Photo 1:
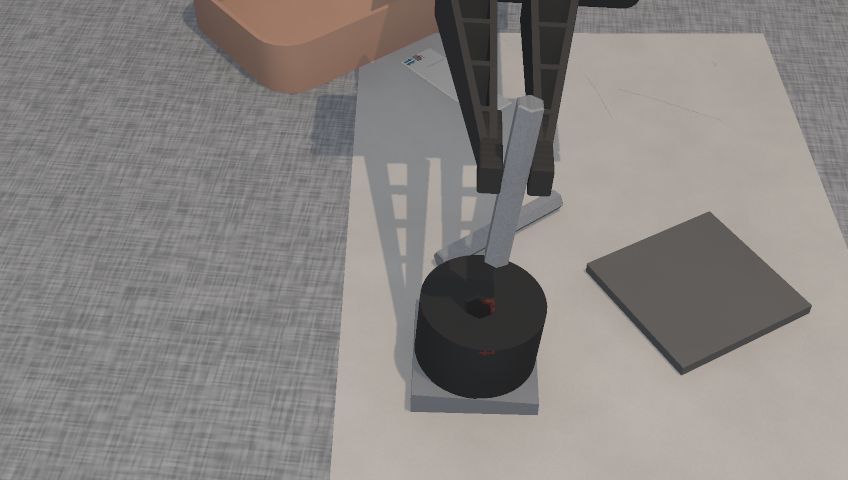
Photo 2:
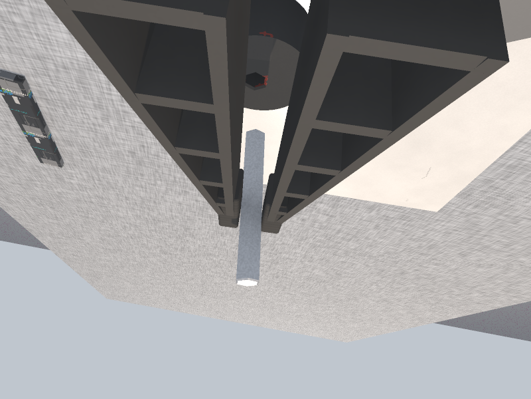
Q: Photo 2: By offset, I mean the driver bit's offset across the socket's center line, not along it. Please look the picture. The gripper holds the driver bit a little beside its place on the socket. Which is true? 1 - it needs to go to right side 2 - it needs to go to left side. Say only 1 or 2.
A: 2

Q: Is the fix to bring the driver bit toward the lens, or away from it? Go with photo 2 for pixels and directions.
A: Toward the lens, 2 mm.

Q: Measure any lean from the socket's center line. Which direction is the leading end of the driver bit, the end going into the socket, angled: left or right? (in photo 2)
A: left

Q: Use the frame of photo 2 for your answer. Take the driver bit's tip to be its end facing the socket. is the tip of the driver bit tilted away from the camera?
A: yes
